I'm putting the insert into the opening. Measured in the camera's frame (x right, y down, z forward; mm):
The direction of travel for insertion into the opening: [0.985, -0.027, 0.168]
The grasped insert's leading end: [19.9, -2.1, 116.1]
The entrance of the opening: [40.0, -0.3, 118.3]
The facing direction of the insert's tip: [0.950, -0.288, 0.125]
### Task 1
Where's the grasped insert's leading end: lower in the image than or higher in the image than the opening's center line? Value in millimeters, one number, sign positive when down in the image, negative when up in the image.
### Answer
-2.4

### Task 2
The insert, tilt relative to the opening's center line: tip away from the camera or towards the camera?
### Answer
towards

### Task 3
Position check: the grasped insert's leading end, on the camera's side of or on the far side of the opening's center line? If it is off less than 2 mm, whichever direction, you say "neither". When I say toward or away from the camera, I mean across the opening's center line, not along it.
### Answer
neither

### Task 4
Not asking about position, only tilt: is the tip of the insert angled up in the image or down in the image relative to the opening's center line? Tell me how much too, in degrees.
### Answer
up, 15°
